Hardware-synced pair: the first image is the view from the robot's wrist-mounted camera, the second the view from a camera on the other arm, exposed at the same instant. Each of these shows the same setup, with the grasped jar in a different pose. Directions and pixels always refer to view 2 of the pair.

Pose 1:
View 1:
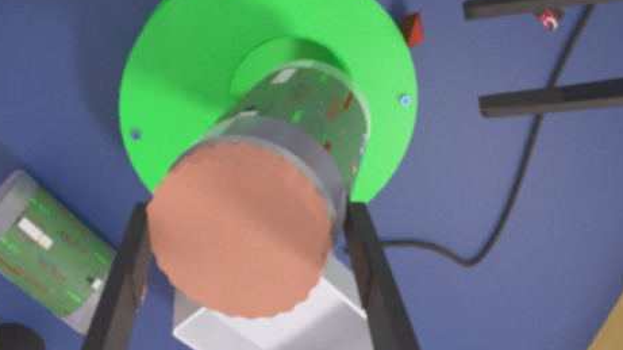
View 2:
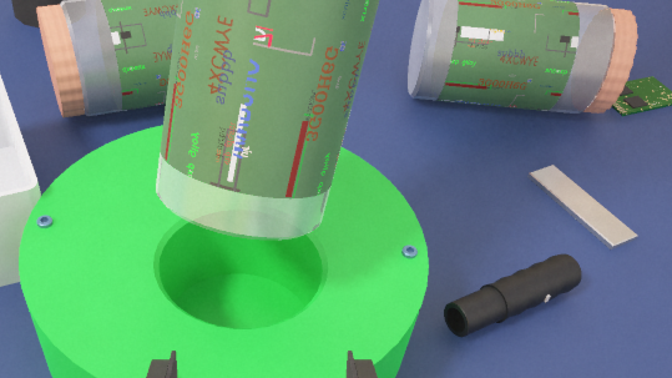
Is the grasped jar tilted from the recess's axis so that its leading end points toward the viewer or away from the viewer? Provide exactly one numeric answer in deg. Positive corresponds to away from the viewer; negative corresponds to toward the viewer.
-20
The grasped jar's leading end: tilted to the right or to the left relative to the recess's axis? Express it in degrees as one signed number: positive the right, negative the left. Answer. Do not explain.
-9
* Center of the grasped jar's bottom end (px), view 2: [239, 205]
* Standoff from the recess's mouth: 32.4 mm

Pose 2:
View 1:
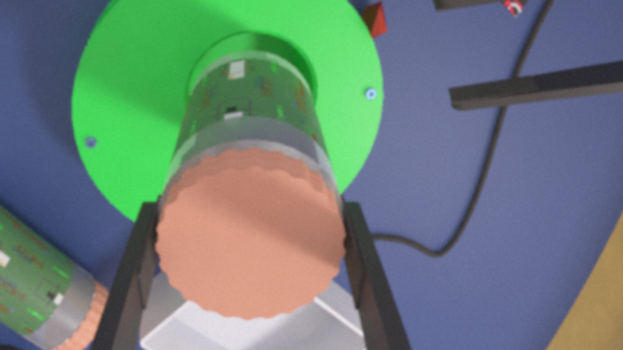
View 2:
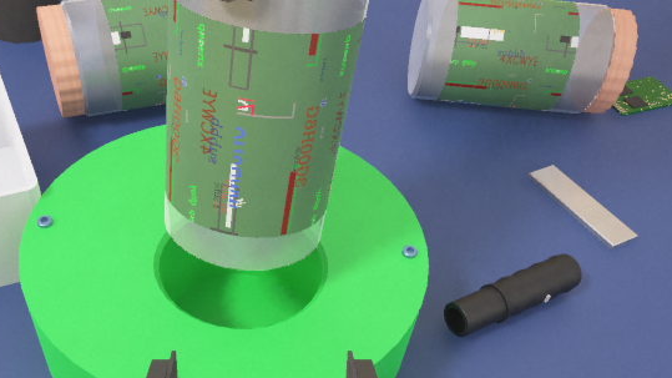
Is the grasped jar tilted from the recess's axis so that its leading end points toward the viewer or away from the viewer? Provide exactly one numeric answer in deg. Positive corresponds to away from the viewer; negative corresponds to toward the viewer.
-9
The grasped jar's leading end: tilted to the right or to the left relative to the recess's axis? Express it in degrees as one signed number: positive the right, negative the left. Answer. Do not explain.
-4
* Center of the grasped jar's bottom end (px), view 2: [243, 226]
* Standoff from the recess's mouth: 15.3 mm

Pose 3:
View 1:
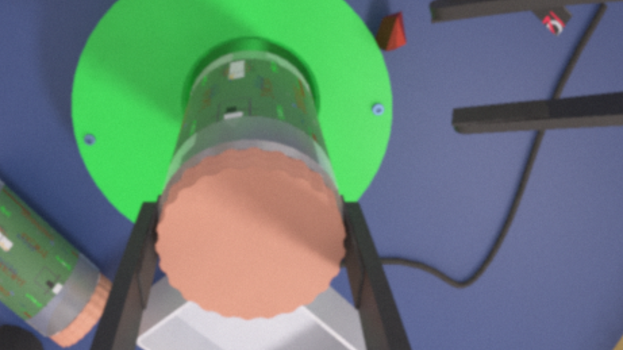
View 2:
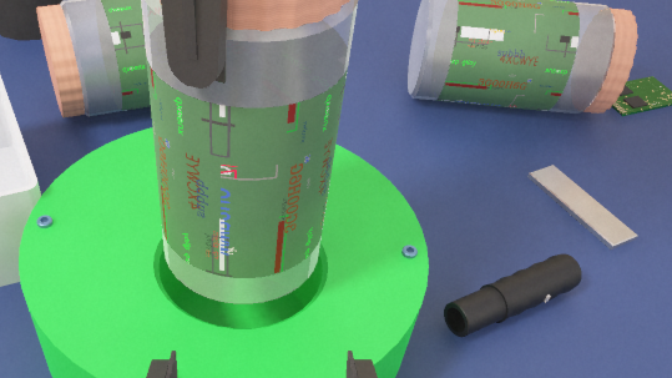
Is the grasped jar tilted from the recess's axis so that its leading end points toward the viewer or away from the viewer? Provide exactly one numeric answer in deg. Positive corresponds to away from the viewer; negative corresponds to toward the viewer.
0
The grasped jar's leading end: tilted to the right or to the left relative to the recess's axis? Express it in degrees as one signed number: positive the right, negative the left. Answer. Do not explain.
0
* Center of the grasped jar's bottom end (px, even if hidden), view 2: [241, 249]
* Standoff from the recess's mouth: 6.8 mm

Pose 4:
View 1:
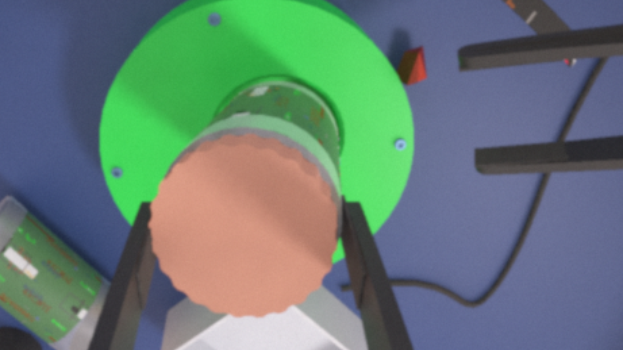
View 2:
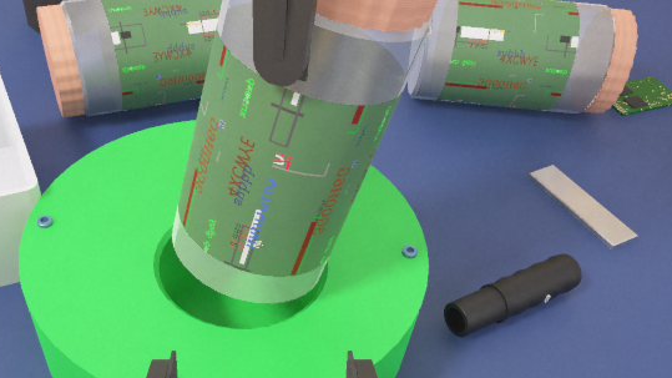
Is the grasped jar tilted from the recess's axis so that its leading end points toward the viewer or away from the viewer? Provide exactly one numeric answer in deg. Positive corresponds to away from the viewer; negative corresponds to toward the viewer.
-4
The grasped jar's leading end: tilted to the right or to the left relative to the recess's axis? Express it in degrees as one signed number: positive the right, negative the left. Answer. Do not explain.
-12
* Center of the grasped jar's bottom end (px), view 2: [247, 251]
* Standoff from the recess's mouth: 6.5 mm

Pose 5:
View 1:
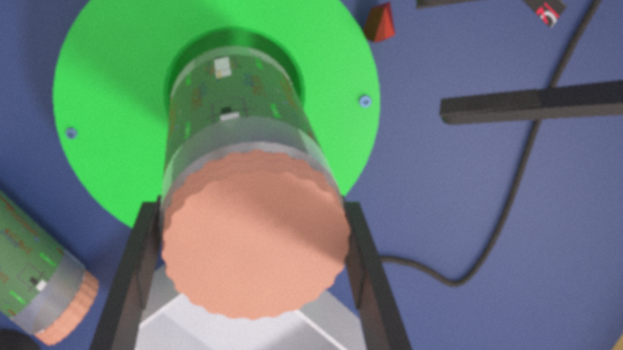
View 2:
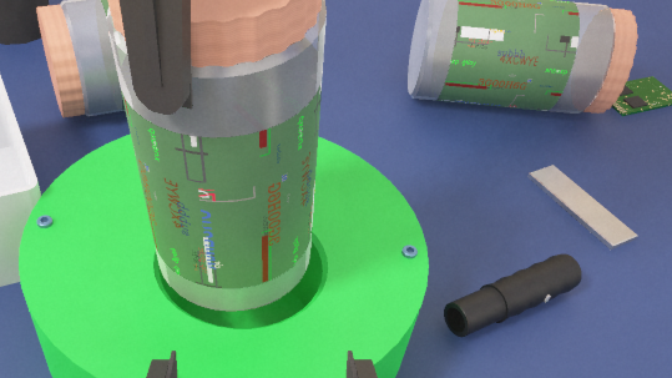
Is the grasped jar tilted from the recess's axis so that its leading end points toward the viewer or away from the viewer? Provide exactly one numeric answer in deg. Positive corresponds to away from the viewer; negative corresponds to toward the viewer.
4
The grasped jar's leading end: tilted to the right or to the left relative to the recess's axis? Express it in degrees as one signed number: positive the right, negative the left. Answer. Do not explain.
3
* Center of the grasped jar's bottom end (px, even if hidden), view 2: [234, 252]
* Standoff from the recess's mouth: 2.9 mm

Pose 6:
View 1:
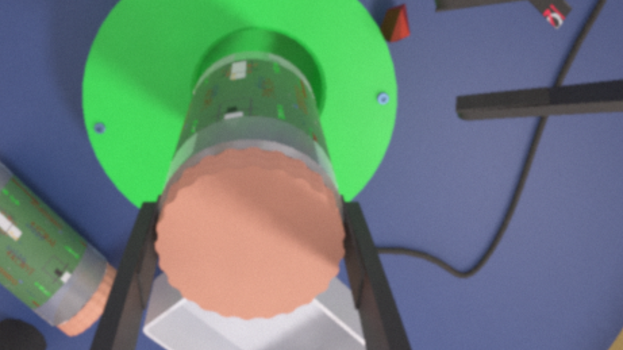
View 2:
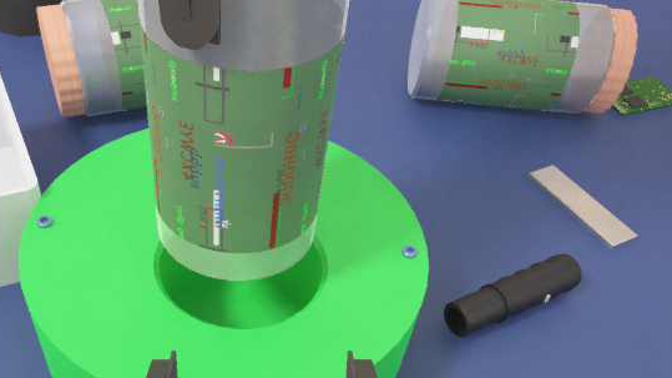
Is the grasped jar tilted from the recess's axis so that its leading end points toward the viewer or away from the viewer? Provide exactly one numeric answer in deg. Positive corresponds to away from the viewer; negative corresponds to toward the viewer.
-1
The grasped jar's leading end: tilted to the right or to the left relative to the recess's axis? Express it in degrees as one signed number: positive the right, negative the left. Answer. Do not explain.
0
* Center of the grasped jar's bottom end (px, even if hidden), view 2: [236, 227]
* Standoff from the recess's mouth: 14.5 mm
